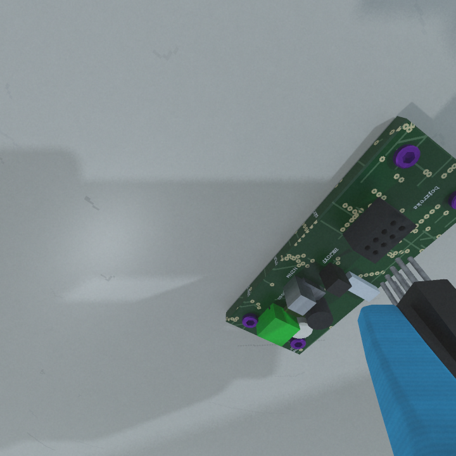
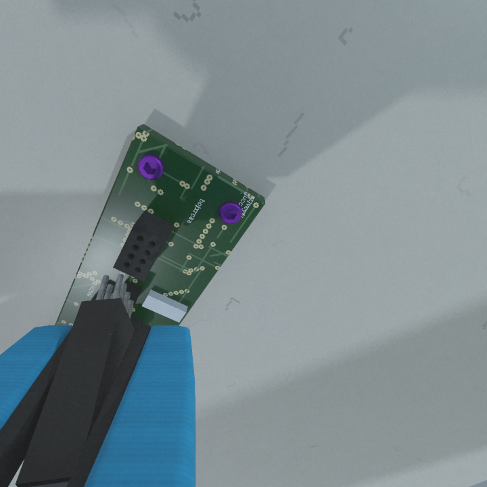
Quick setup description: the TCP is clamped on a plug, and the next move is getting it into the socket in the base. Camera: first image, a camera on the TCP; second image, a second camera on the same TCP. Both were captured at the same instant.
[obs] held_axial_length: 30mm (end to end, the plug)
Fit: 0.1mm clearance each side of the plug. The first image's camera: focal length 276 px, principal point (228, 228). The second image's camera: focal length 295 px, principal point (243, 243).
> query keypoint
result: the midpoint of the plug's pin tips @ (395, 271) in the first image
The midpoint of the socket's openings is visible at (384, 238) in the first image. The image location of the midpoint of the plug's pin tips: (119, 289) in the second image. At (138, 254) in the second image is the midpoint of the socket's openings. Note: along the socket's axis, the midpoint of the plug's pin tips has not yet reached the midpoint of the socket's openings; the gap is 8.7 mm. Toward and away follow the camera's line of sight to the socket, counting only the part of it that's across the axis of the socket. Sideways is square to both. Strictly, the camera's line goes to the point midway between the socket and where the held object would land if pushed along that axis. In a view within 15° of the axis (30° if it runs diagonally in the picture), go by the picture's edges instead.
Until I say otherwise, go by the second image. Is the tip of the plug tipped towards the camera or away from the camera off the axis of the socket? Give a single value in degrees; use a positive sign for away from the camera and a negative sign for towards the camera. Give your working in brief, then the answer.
If it were straight, the plug would be seen about 44° from end-on
It's seen about 51° from end-on
Its rear end leans 51 - 44 = 7° away from the camera, so its tip points towards the camera
Answer: -7

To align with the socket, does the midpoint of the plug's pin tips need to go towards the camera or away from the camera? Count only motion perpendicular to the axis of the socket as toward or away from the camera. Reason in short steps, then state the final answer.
The second image: tip at (119, 289), socket at (138, 254)
The first image: tip at (395, 271), socket at (384, 238)
Let g be the gap along the axis, d the offset away from the second image's camera, and s the offset to the right in the second image
s ≈ 0.2 mm
In the second image it looks 7.4 mm out along the axis: 0.6 g + 0.8 d = 7.4
In the first image it looks -2.6 mm across the axis (right is positive): -0.99 d + 0.16 s = -2.6
Solving: g = 8.8 mm, d = 2.7 mm
Answer: towards

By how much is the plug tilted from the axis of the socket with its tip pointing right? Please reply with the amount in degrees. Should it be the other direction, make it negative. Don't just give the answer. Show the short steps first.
Tip at (119, 289)
20 mm back along its center line: (90, 402)
If it were straight, that would be at (61, 386)
The difference has a component of 34.3 px right
At about 7.75 px/mm, that's 34.3 / 7.75 = 4.4 mm
Its rear end leans asin(4.4 / 20) = 13° that way, so its tip points left
Answer: -13

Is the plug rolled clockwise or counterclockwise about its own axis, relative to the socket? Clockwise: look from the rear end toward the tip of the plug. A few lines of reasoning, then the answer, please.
Across its tip, its midline runs from (109, 290) to (128, 289)
Matched to the socket, that would run from (110, 287) to (128, 292)
So it's rolled about 32° counterclockwise
Answer: counterclockwise

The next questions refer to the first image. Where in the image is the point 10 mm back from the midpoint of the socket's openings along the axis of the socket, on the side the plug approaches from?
(409, 265)

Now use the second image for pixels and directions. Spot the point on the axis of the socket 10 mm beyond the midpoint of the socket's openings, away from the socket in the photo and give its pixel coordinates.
(121, 283)

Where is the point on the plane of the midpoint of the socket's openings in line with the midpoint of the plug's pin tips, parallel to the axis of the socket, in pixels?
(134, 264)

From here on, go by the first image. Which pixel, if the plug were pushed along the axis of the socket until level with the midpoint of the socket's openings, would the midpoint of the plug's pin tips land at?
(375, 247)

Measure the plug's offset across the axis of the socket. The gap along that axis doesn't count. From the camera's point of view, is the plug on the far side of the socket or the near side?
The far side
